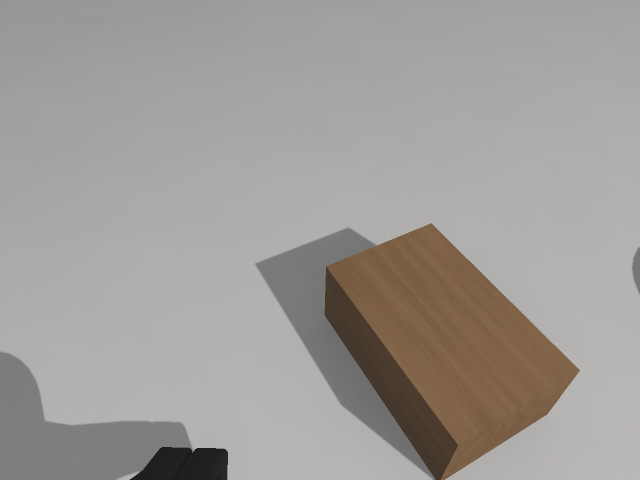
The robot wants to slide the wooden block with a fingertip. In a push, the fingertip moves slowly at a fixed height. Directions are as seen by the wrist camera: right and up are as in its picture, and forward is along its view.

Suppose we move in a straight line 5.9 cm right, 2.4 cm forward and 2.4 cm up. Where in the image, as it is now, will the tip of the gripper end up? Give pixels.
(401, 354)

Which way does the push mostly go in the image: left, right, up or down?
right

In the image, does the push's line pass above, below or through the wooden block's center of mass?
Through it

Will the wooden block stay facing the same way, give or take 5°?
Yes.
